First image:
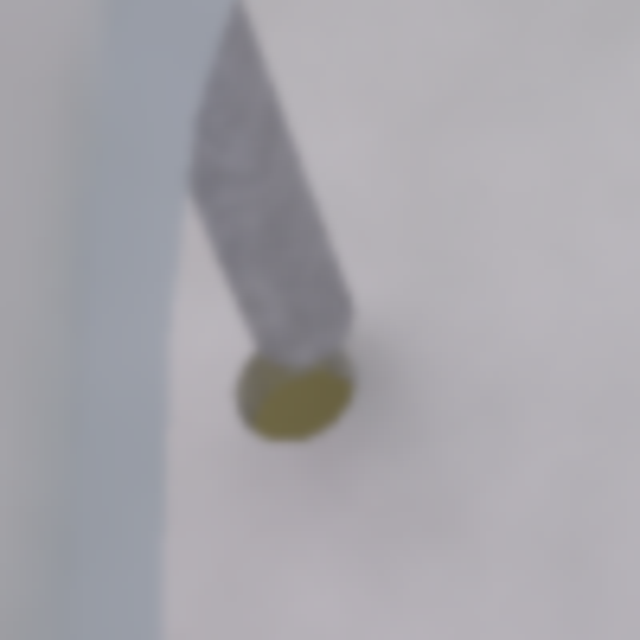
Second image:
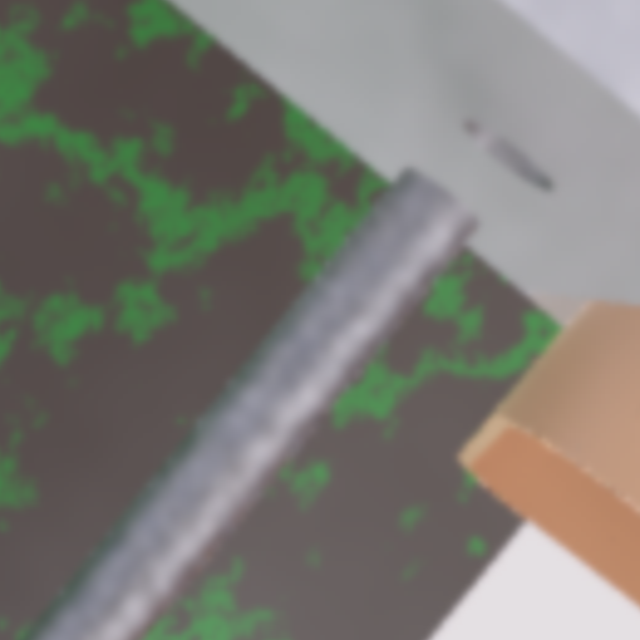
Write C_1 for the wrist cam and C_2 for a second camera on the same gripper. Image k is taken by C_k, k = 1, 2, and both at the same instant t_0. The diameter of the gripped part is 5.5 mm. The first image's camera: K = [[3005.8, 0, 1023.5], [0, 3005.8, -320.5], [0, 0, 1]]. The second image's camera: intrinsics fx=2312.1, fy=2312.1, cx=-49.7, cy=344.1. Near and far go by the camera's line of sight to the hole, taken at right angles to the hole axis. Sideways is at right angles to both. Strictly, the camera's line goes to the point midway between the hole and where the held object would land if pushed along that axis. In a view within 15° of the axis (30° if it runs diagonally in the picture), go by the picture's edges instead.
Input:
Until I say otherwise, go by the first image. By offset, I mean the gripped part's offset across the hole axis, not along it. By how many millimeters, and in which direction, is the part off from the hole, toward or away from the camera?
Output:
1.5 mm away from the camera
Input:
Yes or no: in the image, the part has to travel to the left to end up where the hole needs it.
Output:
Yes
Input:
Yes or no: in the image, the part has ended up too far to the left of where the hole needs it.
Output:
No
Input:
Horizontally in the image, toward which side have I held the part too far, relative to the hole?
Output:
The right.
